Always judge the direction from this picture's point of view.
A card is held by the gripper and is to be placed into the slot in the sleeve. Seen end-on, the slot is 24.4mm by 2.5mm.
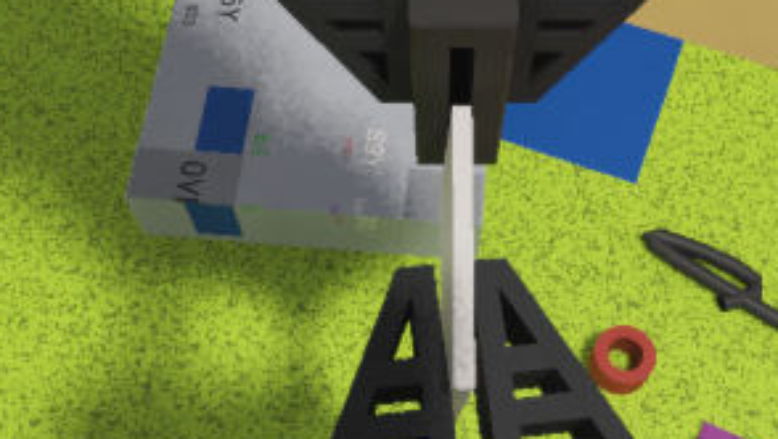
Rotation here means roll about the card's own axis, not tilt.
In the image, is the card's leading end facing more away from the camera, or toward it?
Away
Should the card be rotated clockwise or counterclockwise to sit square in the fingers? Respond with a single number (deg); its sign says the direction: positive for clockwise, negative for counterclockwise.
0
